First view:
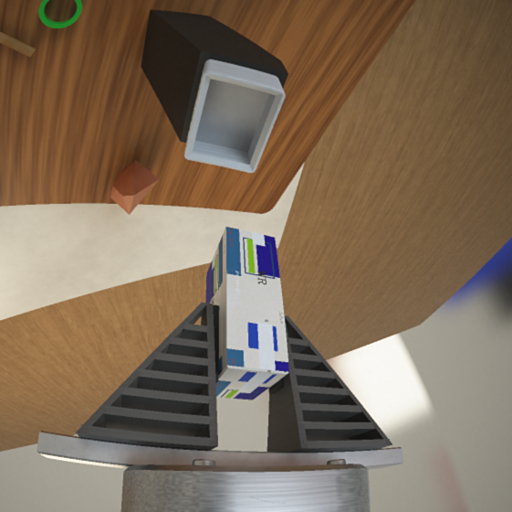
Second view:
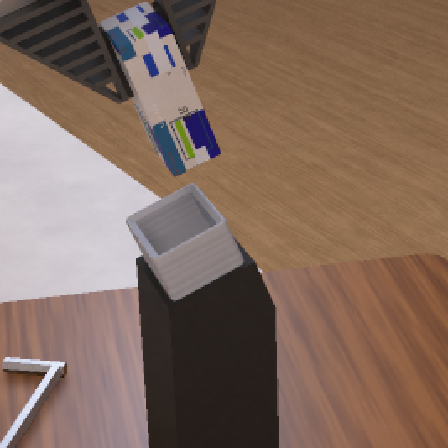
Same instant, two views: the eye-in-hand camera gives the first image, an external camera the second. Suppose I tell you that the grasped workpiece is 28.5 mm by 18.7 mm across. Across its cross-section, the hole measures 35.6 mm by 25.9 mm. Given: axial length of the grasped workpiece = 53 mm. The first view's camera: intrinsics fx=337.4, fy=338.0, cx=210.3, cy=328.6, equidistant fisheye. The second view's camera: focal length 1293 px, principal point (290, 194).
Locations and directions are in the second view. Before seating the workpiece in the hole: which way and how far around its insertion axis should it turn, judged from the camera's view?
counterclockwise 2°

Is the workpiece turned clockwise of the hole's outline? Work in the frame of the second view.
Yes.

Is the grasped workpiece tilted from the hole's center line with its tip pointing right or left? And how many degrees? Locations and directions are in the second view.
1° left

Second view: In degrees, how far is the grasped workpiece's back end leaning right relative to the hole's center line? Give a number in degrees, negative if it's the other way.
1

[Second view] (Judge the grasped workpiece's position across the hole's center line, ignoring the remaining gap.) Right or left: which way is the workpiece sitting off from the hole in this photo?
right

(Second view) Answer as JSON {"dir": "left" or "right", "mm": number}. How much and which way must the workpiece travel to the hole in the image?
{"dir": "left", "mm": 15.5}

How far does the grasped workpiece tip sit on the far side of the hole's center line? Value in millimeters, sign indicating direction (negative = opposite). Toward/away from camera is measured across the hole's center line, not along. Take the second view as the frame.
-32.1
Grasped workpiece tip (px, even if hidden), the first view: (238, 255)
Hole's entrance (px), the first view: (231, 126)
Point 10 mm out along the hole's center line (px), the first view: (232, 136)
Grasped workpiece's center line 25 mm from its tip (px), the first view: (240, 309)
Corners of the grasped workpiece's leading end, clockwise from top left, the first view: (227, 226), (273, 236), (248, 279), (208, 271)
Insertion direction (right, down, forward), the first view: [0.04, -0.87, 0.50]
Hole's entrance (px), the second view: (173, 219)
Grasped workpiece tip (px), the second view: (186, 151)
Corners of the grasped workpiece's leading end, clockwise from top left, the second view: (154, 147), (197, 126), (220, 154), (175, 176)
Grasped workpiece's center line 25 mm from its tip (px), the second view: (161, 92)
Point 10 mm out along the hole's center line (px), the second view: (163, 199)
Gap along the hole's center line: 40.4 mm
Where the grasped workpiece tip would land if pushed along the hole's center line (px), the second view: (227, 239)
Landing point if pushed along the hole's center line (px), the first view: (237, 193)
